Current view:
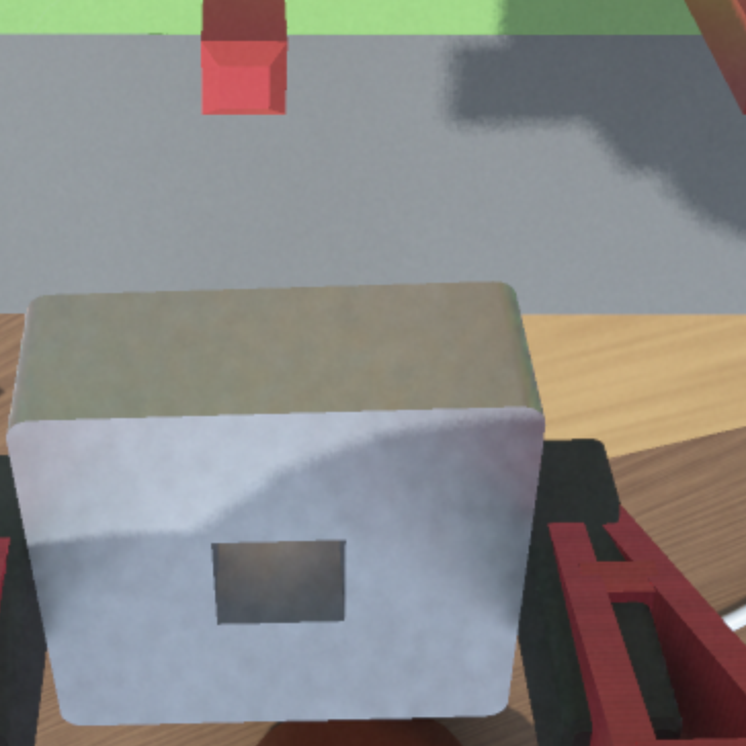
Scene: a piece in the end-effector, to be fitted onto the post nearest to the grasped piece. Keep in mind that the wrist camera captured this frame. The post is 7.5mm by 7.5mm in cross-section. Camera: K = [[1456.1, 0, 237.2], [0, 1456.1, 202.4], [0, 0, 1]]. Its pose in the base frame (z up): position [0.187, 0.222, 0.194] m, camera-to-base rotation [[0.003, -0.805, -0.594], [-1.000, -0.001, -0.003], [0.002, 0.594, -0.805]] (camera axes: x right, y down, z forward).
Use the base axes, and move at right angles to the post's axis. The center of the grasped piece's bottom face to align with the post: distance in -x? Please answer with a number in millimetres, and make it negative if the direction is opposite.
-7.1

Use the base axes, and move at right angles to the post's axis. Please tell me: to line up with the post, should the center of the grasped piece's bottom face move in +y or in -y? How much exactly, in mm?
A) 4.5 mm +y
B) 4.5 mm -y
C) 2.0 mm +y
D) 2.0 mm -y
C

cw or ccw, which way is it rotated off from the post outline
ccw

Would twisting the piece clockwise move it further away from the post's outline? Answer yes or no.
No

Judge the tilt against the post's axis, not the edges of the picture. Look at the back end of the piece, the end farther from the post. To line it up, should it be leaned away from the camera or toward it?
Toward it

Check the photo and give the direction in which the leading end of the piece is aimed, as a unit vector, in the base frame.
[0.03, 0.00, -1.00]

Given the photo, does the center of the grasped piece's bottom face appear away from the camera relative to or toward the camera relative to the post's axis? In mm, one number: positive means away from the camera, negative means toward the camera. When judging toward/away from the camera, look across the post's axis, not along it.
7.2

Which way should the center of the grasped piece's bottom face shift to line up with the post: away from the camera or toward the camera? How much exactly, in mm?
7.2 mm toward

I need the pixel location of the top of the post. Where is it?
[244, 87]

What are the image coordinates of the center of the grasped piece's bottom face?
[275, 452]

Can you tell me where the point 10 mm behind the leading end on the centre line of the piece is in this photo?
[279, 568]

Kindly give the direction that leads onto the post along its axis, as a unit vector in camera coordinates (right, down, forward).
[0.00, -0.59, 0.80]

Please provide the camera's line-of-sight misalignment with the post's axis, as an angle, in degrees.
32

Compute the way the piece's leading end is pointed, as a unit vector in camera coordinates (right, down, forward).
[0.00, -0.62, 0.78]

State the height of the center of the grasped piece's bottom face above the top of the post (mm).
36.8

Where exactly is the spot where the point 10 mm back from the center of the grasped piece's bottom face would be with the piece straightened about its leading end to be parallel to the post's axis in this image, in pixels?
[279, 565]

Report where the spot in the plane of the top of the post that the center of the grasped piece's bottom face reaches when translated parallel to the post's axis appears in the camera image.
[266, 154]
